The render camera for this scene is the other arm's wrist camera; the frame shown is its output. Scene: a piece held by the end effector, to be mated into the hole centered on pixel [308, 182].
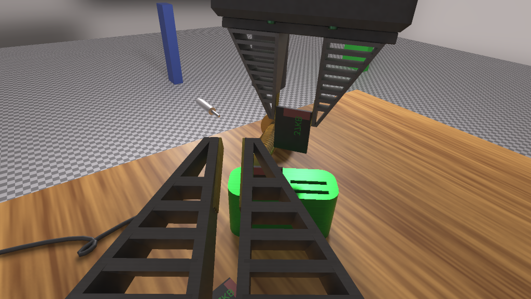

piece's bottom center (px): (290, 149)
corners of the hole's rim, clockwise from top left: (290, 180), (326, 181), (326, 184), (291, 183)
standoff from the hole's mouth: 16.1 mm
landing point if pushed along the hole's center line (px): (288, 167)
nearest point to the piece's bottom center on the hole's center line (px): (311, 163)

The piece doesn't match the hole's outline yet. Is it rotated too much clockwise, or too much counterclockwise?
It's rotated too much clockwise.

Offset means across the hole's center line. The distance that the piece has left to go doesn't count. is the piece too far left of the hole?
yes

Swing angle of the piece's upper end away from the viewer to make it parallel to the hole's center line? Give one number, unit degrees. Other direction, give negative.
0

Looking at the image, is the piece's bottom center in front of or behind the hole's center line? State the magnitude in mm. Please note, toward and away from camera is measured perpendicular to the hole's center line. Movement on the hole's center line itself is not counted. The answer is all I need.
13.8 mm behind
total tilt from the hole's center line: 0°
